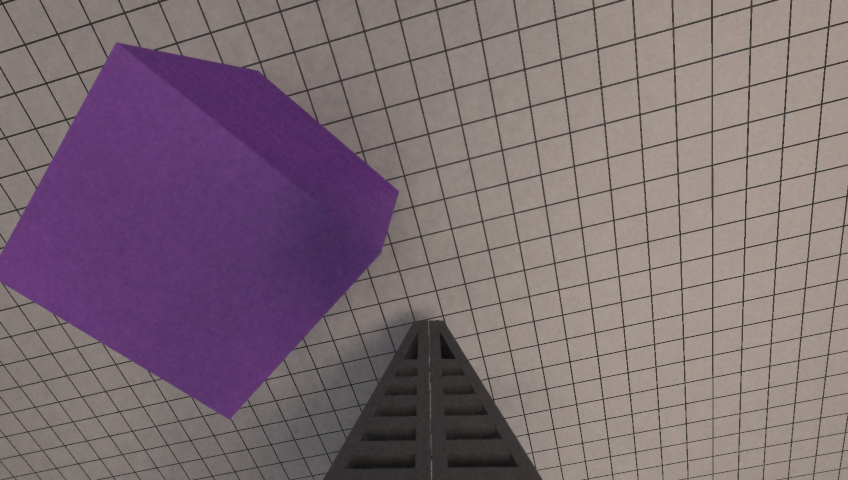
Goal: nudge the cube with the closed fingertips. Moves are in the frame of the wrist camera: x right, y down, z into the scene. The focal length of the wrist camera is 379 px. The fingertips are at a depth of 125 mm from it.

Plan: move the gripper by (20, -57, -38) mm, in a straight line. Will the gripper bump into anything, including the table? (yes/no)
no

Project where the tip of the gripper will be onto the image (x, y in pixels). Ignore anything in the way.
(520, 128)
